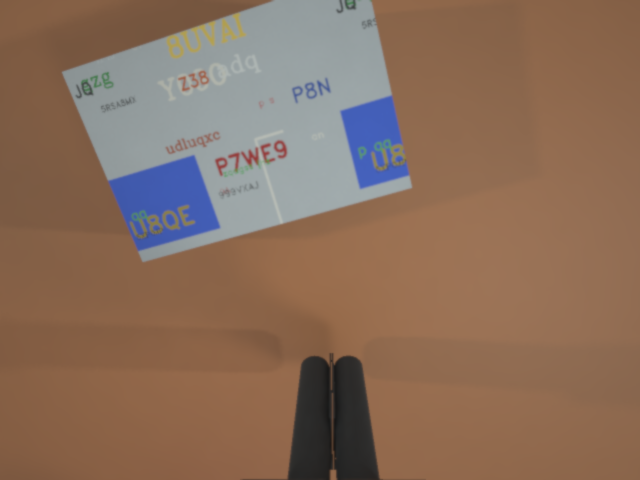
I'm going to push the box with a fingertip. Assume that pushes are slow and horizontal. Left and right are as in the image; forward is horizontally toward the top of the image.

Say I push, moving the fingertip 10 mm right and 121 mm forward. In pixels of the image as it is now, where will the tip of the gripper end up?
(364, 71)

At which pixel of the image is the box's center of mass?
(253, 134)

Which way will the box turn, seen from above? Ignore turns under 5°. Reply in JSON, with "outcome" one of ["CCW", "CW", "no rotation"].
{"outcome": "CCW"}

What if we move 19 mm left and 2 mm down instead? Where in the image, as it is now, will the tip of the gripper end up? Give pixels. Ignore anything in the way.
(289, 371)

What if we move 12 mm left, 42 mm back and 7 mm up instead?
(303, 467)

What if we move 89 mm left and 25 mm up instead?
(91, 414)

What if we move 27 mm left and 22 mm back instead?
(272, 417)

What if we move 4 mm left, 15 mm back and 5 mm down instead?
(321, 396)
